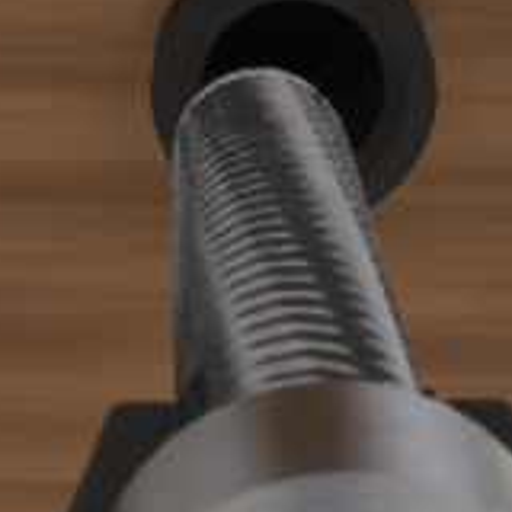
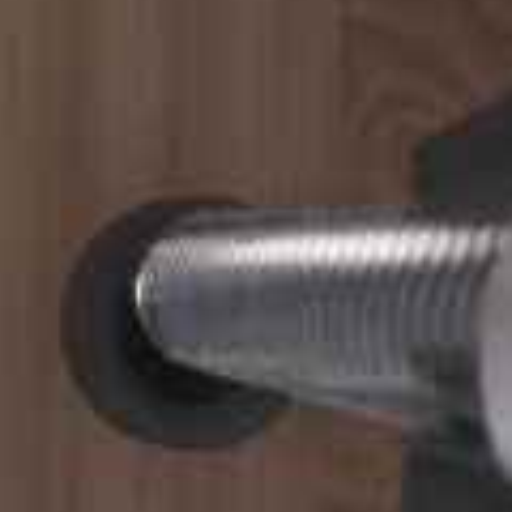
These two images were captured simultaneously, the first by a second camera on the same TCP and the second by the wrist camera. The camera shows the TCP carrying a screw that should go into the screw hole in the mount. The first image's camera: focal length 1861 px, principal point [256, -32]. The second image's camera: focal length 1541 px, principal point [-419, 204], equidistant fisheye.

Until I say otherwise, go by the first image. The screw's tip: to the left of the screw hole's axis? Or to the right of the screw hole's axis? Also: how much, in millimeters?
left, 3.6 mm
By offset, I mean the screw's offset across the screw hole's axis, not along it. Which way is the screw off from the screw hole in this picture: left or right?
left
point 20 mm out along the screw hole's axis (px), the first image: [301, 164]
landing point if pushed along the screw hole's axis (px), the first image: [257, 123]
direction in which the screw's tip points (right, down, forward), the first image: [-0.05, -0.23, 0.97]
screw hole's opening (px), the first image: [294, 94]
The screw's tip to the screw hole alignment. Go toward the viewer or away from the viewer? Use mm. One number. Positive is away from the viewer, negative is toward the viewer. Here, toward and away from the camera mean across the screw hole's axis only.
-2.6
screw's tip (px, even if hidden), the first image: [258, 148]
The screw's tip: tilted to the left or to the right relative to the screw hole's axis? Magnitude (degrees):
left, 2°
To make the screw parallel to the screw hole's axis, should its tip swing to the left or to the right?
right
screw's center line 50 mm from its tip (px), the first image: [297, 399]
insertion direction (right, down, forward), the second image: [0.02, 0.05, 1.00]
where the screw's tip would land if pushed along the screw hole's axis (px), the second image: [180, 290]
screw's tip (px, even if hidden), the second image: [206, 291]
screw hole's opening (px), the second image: [203, 324]
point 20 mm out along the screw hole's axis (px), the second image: [281, 329]
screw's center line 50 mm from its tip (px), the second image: [460, 320]
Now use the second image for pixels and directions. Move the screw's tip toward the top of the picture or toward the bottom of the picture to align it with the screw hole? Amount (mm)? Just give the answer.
down, 3.4 mm
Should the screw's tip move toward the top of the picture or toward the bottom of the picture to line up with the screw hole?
down
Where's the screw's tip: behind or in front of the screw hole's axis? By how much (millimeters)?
in front, 2.9 mm
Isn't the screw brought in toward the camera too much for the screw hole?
Yes
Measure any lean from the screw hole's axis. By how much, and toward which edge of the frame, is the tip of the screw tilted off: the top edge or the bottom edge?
2° toward the top edge
